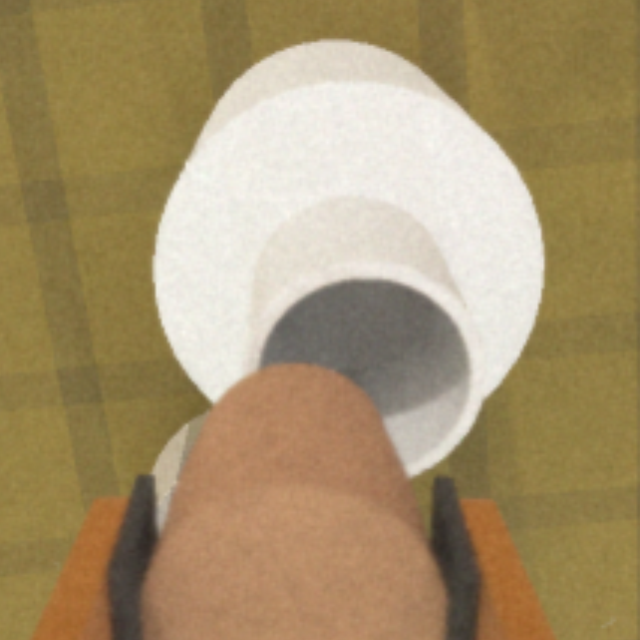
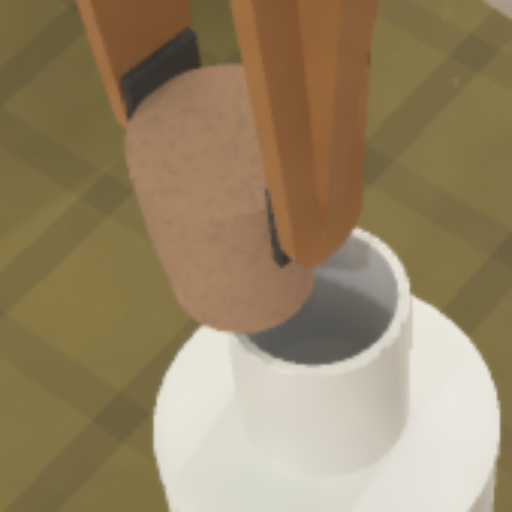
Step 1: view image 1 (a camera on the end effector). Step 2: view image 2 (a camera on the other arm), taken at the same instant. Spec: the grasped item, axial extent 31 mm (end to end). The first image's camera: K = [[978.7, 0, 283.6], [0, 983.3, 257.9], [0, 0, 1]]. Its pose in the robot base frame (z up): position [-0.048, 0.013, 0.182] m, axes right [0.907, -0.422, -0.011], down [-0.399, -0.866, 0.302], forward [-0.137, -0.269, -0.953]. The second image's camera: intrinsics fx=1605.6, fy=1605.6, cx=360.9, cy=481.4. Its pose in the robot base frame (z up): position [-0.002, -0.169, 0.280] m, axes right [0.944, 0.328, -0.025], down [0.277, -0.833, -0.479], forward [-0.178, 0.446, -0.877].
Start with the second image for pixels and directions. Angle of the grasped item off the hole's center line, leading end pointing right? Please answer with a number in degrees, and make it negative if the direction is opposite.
0
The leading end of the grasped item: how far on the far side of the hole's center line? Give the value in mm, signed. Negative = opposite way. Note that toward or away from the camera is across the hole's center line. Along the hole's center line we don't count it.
+2.2
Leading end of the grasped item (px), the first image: x=294, y=448
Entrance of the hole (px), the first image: x=364, y=379
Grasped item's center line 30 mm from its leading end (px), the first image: x=293, y=611
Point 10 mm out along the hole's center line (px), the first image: x=370, y=417
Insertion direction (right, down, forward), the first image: [0.01, -0.30, 0.95]
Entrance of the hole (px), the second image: x=315, y=295
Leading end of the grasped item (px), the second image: x=243, y=274
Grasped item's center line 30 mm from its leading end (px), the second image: x=224, y=145
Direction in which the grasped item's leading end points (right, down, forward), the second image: [0.02, 0.48, 0.88]
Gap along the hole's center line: 4.6 mm
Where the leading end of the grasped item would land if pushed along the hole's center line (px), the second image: x=246, y=291
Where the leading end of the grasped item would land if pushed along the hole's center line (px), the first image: x=294, y=430
